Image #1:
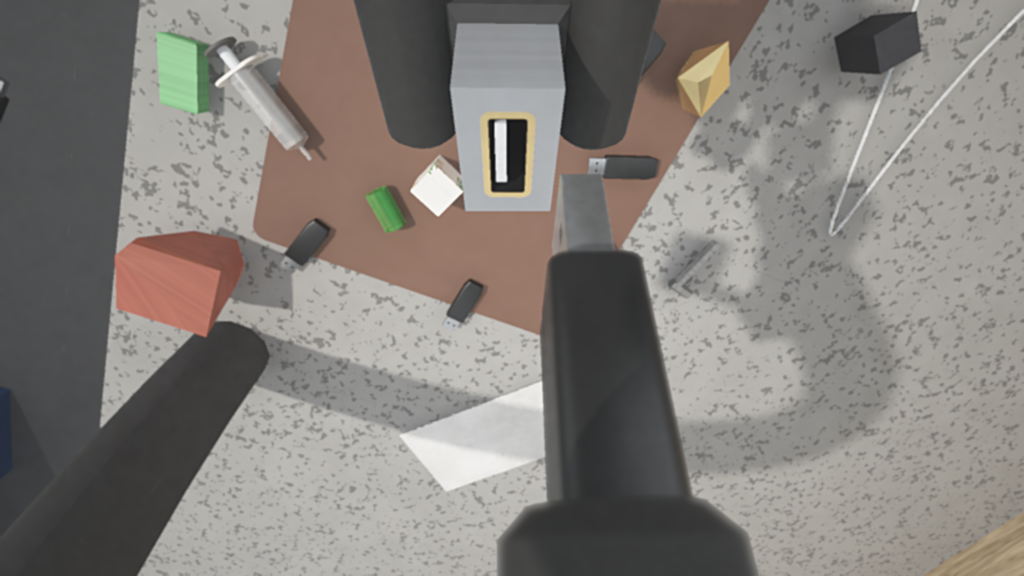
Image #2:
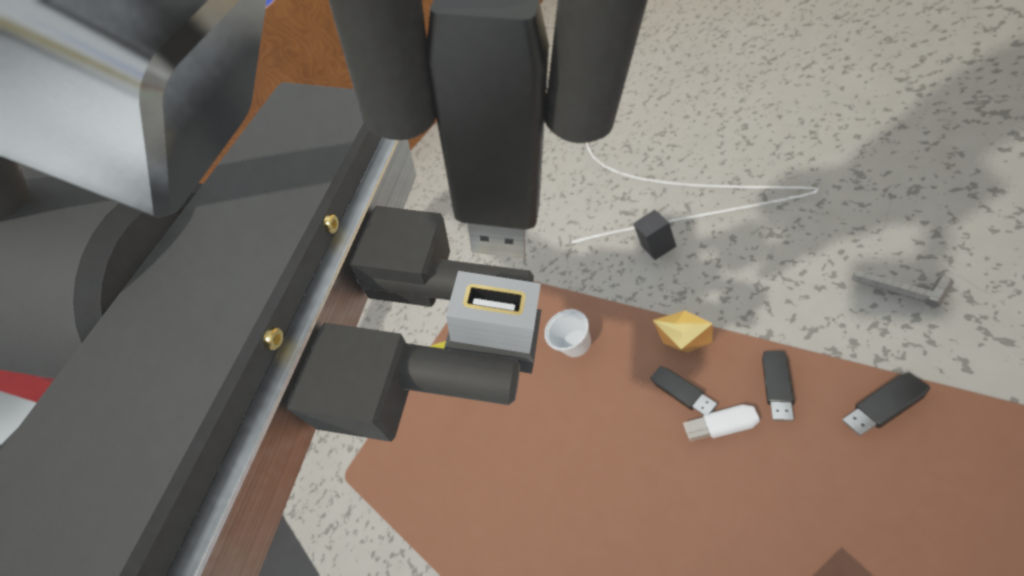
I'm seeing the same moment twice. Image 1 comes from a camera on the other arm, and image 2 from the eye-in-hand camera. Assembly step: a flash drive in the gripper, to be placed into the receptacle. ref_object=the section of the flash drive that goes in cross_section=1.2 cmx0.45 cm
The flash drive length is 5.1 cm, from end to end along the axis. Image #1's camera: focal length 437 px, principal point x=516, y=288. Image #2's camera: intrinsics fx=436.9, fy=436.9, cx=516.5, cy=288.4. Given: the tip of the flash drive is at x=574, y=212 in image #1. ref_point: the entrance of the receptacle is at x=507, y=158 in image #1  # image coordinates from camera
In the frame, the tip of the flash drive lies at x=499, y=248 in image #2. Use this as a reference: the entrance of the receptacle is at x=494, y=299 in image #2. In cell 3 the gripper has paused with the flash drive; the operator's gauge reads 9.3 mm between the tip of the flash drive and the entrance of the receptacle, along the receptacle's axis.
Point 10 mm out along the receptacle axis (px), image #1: x=507, y=218
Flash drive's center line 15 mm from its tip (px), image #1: x=587, y=323
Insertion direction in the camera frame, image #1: [-0.01, -0.86, 0.52]
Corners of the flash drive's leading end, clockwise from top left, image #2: x=475, y=237, x=527, y=243, x=524, y=259, x=471, y=253
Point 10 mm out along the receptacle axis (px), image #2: x=494, y=275
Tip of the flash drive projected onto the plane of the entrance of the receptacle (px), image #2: x=498, y=271
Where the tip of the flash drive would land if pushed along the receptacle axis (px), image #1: x=568, y=157
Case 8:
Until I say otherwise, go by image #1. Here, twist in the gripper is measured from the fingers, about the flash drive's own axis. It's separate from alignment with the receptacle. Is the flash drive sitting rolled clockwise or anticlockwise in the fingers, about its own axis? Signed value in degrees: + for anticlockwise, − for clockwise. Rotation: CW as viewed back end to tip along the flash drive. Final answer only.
-10
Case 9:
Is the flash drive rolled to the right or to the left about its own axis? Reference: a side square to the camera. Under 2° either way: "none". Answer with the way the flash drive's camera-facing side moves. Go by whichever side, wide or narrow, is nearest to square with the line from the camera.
Right
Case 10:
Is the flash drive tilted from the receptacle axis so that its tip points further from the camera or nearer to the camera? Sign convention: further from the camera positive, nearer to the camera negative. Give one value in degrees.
3
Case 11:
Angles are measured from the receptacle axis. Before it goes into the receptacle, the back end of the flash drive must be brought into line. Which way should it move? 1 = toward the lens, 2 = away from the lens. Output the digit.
2
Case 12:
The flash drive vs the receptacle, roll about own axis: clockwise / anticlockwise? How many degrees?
0°
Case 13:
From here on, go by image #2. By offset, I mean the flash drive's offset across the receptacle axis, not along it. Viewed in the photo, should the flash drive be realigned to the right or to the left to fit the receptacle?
Left
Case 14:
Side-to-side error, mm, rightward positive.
0.9 mm
